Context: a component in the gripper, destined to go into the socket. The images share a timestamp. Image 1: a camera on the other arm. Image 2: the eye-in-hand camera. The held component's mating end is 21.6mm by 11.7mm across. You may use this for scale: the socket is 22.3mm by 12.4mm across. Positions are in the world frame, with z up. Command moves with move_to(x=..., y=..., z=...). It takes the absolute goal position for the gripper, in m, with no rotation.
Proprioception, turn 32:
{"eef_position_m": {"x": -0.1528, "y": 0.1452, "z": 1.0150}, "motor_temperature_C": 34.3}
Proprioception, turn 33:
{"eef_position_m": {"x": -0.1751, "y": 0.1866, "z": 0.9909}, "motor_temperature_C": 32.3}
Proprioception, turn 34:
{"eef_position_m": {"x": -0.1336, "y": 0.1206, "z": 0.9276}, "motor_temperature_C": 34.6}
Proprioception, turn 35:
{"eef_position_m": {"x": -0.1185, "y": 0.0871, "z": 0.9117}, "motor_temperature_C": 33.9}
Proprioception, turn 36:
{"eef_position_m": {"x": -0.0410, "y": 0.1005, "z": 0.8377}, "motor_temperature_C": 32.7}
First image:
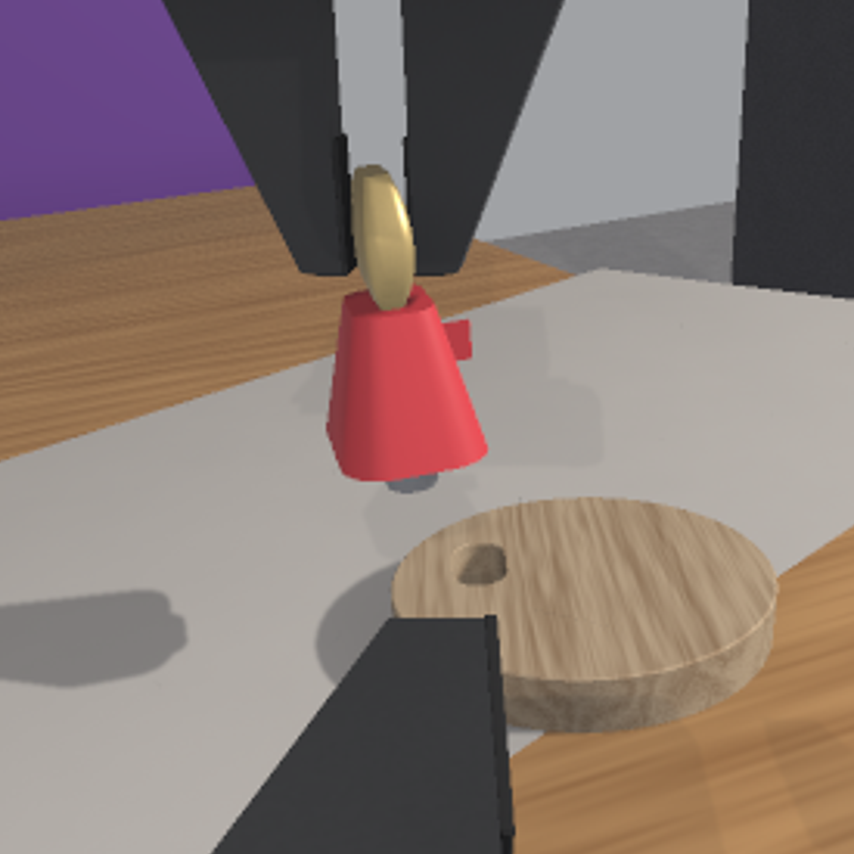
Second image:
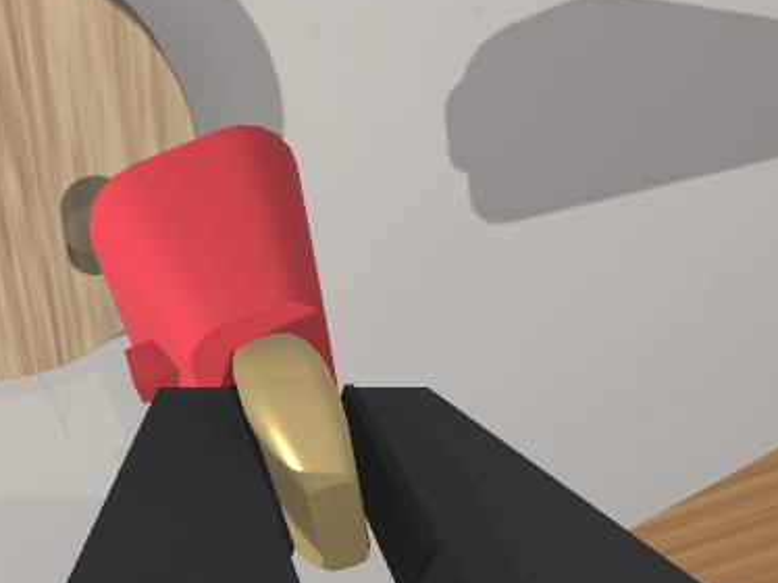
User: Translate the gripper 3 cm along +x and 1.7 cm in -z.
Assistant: move_to(x=-0.0110, y=0.1005, z=0.8207)
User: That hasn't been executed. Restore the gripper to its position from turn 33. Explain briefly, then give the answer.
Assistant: Now at {"x": -0.0410, "y": 0.1005, "z": 0.8377}
Move by {"x": -0.1341, "y": 0.0861, "z": 0.1532}
x: -0.0410 - 0.1341 = -0.1751
y: 0.1005 + 0.0861 = 0.1866
z: 0.8377 + 0.1532 = 0.9909
Answer: move_to(x=-0.1751, y=0.1866, z=0.9909)
